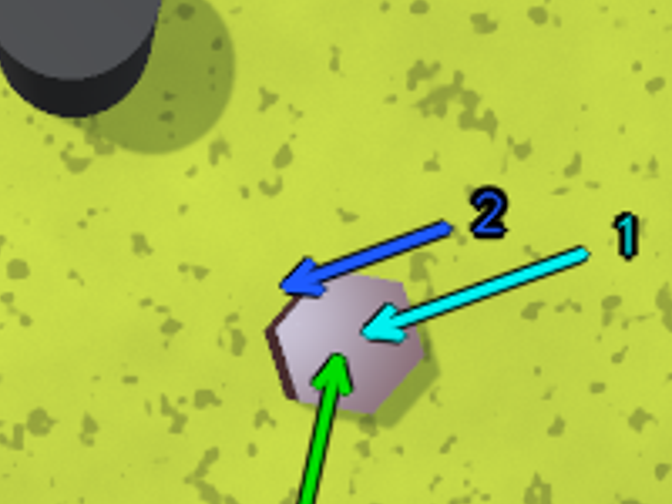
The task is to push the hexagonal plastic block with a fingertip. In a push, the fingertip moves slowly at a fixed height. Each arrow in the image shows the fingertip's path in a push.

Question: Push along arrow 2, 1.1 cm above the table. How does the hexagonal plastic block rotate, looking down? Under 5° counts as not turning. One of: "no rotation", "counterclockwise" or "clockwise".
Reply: counterclockwise
